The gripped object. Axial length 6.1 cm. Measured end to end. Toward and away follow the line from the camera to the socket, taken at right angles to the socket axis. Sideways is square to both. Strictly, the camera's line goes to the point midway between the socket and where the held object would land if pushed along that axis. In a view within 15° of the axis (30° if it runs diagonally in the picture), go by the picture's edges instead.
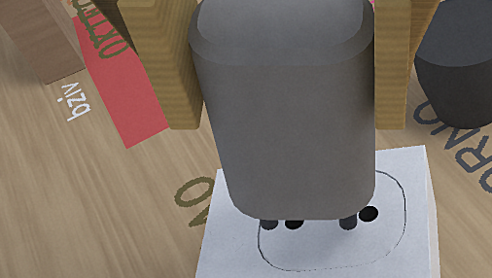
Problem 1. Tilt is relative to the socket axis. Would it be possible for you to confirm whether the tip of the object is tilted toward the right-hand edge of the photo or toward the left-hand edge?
It is tilted toward the left-hand edge.
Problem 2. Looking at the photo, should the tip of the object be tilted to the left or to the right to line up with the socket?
To the right.
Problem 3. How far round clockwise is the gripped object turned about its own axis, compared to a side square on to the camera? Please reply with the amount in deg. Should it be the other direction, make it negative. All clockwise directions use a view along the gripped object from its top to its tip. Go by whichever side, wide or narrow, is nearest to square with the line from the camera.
10
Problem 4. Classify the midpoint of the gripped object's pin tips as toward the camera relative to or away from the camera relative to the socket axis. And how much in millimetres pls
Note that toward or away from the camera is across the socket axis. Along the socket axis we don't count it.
Toward, 3 mm
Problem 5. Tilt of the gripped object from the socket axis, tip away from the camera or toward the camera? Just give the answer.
Away
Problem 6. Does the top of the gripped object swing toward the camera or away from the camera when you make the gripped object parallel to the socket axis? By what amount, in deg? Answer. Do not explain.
Away, 4°
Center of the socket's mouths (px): [331, 217]
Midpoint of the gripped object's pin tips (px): [308, 224]
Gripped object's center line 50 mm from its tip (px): [287, 63]
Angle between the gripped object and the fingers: 7°
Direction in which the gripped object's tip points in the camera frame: [0.00, 0.63, 0.78]
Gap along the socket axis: 4 mm
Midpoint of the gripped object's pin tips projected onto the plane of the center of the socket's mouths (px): [313, 234]
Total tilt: 10°
